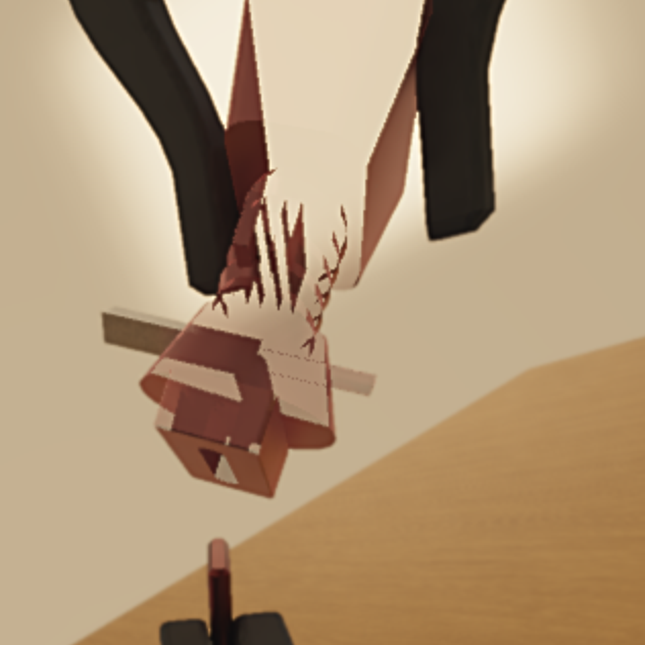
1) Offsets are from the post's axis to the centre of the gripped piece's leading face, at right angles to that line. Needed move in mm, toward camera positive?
-2.0 mm
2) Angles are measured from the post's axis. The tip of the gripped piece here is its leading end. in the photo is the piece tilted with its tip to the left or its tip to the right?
left
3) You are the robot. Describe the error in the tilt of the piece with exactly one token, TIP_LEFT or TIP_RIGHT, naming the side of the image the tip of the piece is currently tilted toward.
TIP_LEFT
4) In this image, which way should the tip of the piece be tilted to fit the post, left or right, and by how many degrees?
Right, 21 degrees
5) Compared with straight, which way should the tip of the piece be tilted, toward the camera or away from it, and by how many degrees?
Away from the camera, 20°
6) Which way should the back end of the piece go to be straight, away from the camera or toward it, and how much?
Toward the camera, 20 degrees.
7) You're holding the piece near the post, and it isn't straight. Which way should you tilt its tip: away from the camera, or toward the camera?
away
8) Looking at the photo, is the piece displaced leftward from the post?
No
